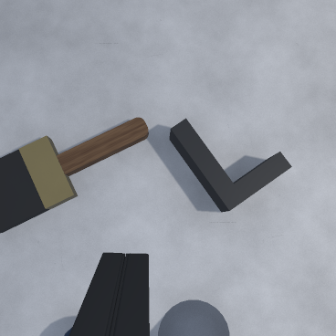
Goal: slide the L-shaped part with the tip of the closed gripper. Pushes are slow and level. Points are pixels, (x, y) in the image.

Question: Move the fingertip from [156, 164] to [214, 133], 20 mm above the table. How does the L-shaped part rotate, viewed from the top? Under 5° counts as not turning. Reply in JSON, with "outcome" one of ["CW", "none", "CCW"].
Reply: {"outcome": "CW"}
